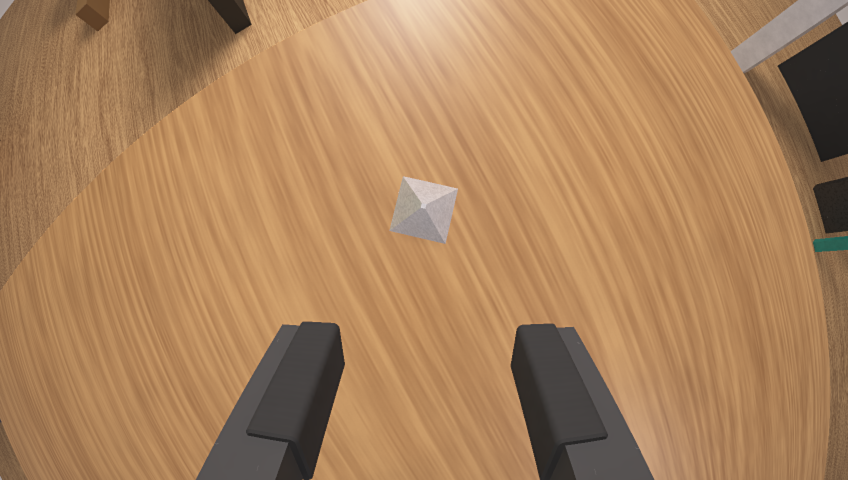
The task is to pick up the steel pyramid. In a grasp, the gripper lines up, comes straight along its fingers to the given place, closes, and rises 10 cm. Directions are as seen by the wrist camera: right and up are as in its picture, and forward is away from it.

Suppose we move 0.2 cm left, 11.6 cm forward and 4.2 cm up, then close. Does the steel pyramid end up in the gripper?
No

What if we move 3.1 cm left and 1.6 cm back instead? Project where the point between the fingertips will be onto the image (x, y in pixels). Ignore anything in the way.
[283, 363]

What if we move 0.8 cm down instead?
[425, 377]

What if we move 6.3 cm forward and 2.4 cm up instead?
[426, 246]

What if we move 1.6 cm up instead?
[428, 284]
